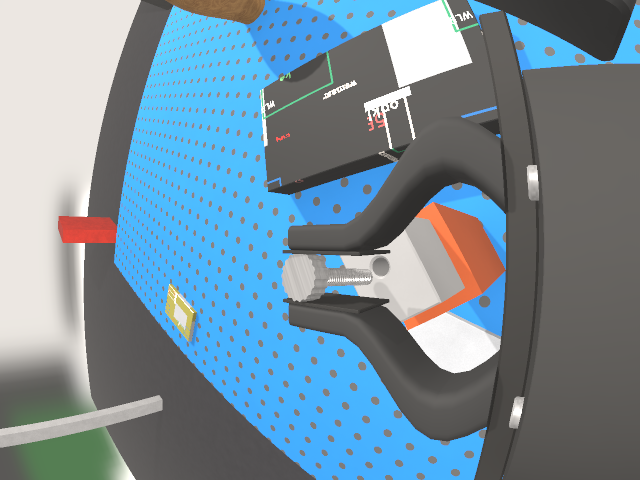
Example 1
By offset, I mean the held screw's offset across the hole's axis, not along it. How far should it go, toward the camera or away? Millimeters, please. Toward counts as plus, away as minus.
+3.4 mm
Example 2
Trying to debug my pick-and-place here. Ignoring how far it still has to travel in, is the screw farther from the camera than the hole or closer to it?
Farther
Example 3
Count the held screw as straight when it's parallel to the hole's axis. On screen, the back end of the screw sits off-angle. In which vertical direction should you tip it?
Down
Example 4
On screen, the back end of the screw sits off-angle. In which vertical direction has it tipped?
Up
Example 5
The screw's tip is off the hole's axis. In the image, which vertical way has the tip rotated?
Down
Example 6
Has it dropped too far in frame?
Yes
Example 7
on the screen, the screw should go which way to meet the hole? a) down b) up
b
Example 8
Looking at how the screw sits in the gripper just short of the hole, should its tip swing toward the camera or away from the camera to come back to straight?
Its tip should swing 5° away from the camera.
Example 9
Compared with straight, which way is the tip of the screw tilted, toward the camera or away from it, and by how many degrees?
Toward the camera, 5°
